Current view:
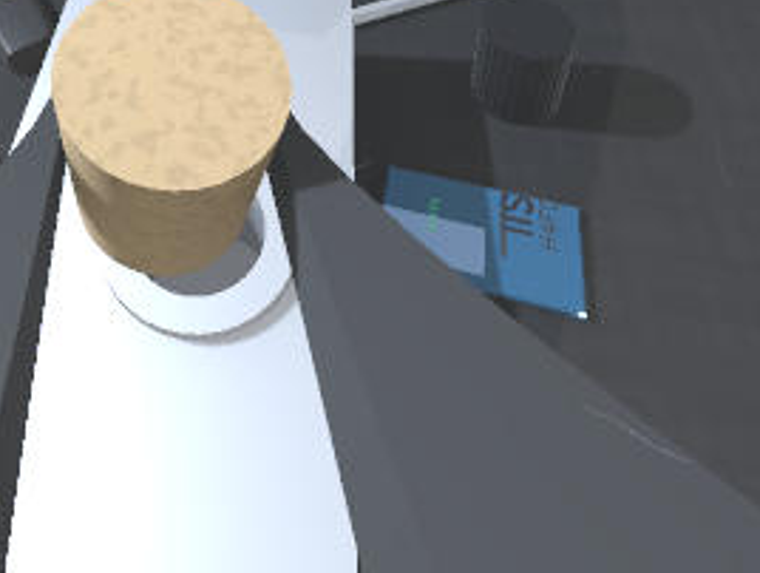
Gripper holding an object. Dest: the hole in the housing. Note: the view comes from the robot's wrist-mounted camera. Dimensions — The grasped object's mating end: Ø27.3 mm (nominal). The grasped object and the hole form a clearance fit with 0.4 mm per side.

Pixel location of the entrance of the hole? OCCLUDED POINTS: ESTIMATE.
[196, 225]
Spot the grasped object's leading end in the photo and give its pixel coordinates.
[162, 185]
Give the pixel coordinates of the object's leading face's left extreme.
[76, 201]
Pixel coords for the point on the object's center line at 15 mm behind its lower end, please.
[166, 134]
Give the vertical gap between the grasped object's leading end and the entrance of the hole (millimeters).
46.4
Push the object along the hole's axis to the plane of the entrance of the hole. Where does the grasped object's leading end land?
[198, 323]
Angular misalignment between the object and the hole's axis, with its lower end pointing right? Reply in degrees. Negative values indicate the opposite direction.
-9
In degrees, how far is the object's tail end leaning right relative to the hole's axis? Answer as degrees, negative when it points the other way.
+9
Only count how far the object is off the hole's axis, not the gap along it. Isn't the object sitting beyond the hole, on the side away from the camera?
No
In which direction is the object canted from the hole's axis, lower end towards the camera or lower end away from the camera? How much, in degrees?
8° away
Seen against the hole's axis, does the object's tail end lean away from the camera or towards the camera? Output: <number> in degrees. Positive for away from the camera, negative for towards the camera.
-8
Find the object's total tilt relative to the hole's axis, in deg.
12
